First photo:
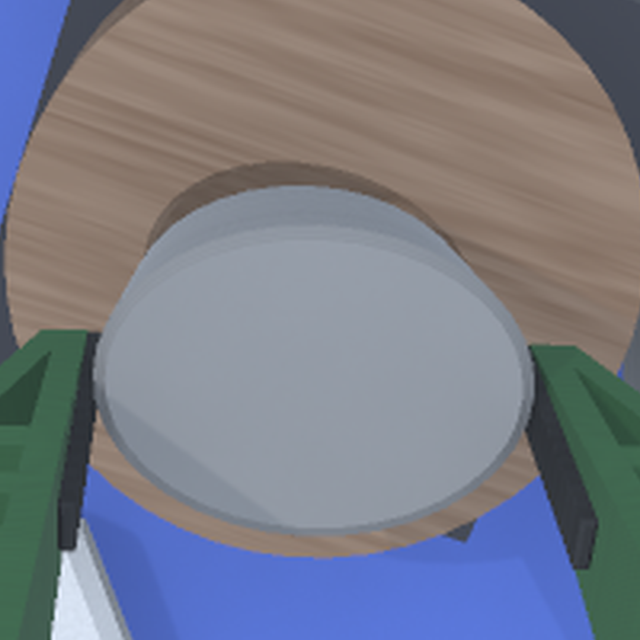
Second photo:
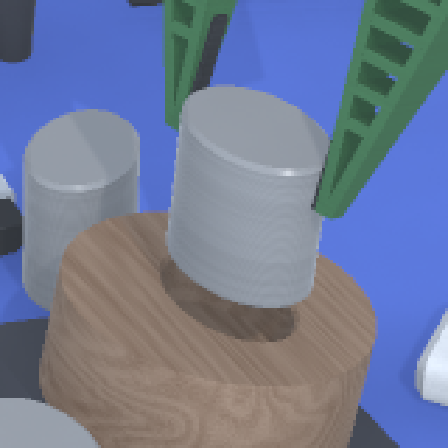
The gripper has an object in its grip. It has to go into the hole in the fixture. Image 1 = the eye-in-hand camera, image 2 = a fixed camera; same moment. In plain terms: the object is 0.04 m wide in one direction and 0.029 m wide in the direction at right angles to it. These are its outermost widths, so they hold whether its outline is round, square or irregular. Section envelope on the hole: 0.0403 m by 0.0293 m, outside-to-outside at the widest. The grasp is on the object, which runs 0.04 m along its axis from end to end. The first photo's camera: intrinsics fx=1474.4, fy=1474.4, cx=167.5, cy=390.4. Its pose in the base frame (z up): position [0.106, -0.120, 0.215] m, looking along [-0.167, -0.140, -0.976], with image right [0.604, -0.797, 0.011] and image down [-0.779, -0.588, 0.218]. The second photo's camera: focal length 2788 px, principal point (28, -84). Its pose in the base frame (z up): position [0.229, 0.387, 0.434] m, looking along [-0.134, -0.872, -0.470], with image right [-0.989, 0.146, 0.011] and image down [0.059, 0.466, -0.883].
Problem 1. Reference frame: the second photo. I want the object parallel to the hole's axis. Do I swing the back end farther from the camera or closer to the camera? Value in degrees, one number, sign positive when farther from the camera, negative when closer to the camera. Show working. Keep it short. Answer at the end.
If it were straight, the object would be seen about 61° from end-on
It's seen about 53° from end-on
Its back end leans 61 - 53 = 8° closer to the camera, so its leading end points farther from the camera
Final answer: +8

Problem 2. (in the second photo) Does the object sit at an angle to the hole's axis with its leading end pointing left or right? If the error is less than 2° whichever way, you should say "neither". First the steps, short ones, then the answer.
Leading end at (238, 264)
30 mm back along its center line: (252, 162)
If it were straight, that would be at (263, 155)
The difference has a component of 9.3 px left
At about 4.27 px/mm, that's 9.3 / 4.27 = 2.2 mm
Its back end leans asin(2.2 / 30) = 4° that way, so its leading end points right
Final answer: Right

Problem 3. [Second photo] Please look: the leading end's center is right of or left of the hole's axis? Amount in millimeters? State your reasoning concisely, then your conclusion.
Leading end at (238, 264), hole at (228, 294)
Gap along the axis ≈ 9.7 mm
Pushed straight in, it lands at (230, 298)
Its miss has a component of 3.2 px right
Scale that way ≈ 4.16 px/mm
Offset = 3.2 / 4.16 = 0.8 mm
Final answer: 0.8 mm right

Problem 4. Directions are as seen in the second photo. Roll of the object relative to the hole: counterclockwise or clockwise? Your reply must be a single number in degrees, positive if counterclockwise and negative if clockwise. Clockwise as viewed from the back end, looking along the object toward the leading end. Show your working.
Across its leading end, its midline runs from (183, 227) to (296, 302)
Matched to the hole, that would run from (201, 220) to (277, 309)
So it's rolled about 17° counterclockwise
Final answer: +17

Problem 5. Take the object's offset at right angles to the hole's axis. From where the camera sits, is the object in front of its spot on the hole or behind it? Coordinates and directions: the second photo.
in front
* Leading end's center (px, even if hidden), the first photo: (300, 309)
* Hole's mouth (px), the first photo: (311, 292)
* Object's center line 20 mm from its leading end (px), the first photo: (305, 343)
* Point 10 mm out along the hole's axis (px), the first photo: (314, 319)
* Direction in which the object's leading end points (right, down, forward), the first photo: [0.06, -0.23, 0.97]
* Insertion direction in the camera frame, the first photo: [0.05, -0.38, 0.93]
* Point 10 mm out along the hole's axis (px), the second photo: (236, 258)
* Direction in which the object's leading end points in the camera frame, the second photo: [-0.07, 0.86, 0.51]
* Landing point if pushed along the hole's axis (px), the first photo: (297, 284)
